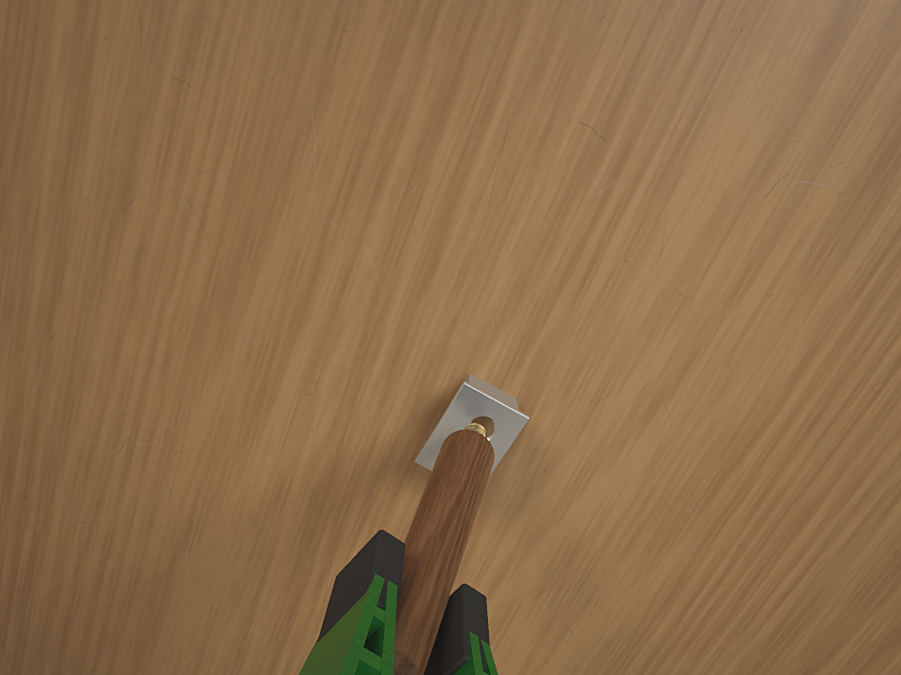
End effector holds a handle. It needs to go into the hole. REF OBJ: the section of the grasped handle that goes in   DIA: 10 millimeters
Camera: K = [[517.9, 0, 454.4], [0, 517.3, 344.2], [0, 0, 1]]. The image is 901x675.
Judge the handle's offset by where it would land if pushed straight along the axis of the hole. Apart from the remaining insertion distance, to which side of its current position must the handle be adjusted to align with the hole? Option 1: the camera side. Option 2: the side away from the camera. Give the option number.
2
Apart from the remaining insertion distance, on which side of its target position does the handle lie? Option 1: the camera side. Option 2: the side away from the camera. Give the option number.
1
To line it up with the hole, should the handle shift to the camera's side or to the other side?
the other side
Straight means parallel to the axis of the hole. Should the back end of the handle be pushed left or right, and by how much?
Right, 8°
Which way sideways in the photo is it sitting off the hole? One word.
left
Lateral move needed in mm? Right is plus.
3.0 mm
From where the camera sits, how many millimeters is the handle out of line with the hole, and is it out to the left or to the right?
3.0 mm, to the left
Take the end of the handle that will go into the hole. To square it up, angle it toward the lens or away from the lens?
Toward the lens
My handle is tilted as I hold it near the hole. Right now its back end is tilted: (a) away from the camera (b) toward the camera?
b
